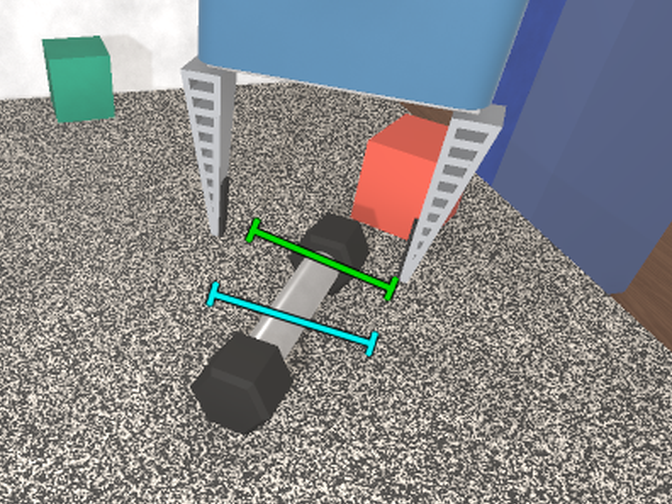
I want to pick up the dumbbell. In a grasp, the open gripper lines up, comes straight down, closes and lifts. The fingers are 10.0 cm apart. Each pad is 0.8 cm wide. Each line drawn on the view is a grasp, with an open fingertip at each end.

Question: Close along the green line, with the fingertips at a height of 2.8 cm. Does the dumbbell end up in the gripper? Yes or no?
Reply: No
